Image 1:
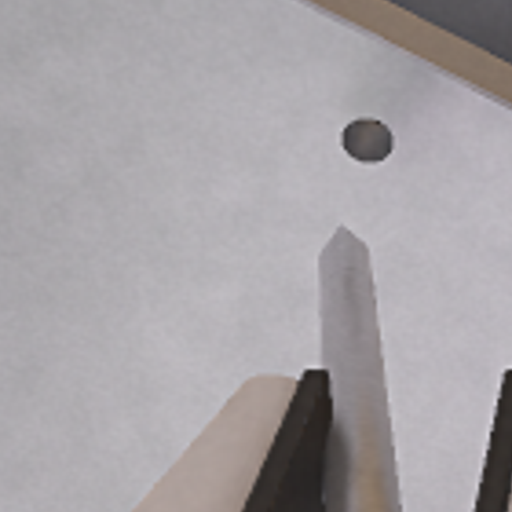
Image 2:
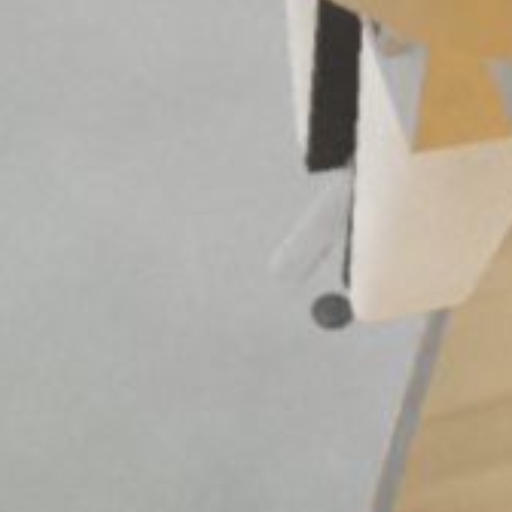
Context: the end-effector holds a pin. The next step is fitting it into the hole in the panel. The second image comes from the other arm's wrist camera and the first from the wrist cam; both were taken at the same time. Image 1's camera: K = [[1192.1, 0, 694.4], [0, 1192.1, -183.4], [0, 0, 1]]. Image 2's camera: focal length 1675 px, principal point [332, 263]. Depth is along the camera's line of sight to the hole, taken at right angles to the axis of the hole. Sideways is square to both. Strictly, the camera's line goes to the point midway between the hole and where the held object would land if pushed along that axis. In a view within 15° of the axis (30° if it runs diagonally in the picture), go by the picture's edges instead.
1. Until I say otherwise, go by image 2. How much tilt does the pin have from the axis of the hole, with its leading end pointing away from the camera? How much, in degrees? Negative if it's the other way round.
15

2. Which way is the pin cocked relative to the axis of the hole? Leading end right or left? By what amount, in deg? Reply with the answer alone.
Left, 16°

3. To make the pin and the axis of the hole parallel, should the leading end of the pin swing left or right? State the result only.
Right

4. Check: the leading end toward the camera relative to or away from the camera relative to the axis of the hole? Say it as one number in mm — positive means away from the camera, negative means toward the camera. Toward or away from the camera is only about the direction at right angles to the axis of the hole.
0

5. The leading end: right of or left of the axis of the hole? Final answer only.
Left

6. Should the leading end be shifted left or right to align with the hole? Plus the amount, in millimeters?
Right, 7 mm

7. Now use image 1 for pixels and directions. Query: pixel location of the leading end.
[341, 229]

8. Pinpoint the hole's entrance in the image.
[367, 140]

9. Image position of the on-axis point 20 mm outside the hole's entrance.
[303, 281]

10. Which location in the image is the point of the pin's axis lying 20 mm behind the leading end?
[350, 336]

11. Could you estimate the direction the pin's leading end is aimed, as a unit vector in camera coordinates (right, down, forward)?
[-0.31, -0.10, 0.95]

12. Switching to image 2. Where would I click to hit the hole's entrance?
[333, 311]

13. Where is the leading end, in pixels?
[274, 286]

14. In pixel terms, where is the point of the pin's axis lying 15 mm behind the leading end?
[311, 242]

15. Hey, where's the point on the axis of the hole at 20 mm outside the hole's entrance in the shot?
[335, 207]

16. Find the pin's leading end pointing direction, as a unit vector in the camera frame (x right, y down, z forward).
[-0.29, 0.32, 0.90]

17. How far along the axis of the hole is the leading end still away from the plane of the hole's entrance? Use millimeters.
5 mm

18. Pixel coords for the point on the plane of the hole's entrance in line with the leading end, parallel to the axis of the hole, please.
[275, 310]

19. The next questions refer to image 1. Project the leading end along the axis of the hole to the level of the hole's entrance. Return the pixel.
[355, 197]

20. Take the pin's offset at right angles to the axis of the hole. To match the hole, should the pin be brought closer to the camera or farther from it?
Closer
